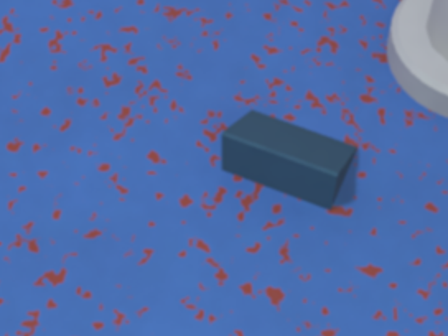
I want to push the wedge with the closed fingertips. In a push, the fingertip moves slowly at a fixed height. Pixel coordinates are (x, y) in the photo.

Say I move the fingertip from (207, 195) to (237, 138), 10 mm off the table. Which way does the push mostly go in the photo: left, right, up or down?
up

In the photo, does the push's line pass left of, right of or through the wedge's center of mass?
Left of it

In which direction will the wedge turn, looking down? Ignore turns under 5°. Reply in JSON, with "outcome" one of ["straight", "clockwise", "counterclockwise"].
{"outcome": "clockwise"}
